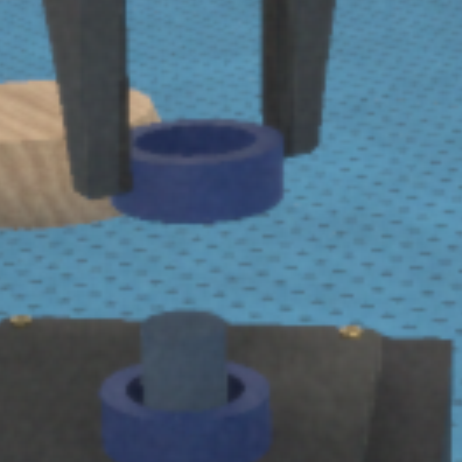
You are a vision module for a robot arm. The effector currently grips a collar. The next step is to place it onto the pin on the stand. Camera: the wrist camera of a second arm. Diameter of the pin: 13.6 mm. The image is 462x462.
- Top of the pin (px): [182, 324]
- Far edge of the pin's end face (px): [182, 310]
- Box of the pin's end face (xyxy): [140, 310, 225, 339]
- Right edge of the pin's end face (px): [225, 323]
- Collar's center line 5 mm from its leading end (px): [195, 168]
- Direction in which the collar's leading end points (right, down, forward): [0.07, 0.94, 0.32]
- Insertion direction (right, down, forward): [0.07, 0.94, 0.32]
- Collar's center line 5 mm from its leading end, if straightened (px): [195, 168]
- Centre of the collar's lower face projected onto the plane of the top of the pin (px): [199, 315]

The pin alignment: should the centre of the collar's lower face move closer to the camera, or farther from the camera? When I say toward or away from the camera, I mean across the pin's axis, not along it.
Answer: Closer

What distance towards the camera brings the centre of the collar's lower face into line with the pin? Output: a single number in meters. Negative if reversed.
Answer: 0.004
